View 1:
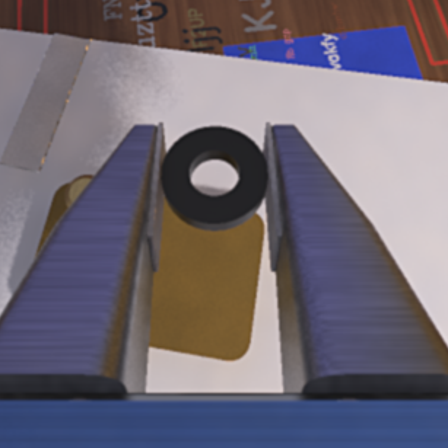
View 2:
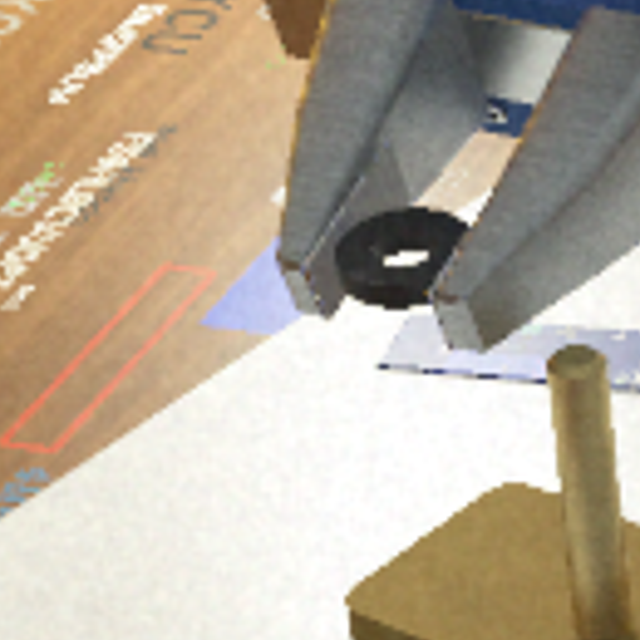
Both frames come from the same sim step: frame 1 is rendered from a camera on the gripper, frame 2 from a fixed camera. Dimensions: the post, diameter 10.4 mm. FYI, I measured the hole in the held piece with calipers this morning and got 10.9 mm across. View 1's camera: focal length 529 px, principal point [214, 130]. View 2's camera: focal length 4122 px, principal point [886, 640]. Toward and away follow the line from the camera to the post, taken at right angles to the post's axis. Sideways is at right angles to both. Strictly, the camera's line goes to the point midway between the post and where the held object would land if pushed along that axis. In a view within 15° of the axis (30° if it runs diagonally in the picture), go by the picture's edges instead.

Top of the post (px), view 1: [84, 192]
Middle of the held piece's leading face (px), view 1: [214, 181]
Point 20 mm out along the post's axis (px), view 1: [63, 162]
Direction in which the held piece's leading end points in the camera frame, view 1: [0.02, 0.49, 0.87]
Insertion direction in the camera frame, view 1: [0.00, 0.42, 0.91]
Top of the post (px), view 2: [575, 355]
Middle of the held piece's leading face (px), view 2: [408, 270]
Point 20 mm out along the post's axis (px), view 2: [564, 251]
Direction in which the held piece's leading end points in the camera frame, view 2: [0.06, 0.77, 0.63]
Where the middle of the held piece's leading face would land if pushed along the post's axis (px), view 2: [415, 318]
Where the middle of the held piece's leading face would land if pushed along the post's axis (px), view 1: [214, 194]
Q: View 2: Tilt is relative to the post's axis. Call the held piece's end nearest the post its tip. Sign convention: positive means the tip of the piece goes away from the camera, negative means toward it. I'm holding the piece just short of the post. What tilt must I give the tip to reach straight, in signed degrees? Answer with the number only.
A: -4
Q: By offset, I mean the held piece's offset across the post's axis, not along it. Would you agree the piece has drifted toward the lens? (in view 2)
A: No
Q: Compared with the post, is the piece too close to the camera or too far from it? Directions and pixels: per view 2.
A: Too far
